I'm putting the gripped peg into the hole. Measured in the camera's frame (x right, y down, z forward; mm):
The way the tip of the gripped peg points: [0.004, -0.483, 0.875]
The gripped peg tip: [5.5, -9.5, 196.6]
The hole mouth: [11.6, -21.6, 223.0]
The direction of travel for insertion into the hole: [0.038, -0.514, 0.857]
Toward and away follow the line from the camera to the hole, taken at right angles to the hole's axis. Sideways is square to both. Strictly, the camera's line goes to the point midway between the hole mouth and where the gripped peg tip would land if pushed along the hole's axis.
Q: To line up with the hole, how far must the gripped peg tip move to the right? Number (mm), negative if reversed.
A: 4.9
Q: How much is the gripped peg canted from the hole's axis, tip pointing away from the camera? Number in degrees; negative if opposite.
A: 2.0
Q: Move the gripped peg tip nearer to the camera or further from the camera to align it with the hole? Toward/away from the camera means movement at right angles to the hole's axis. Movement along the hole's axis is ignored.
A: further
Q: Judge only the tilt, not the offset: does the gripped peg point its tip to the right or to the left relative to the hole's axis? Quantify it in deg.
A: left, 2.0°
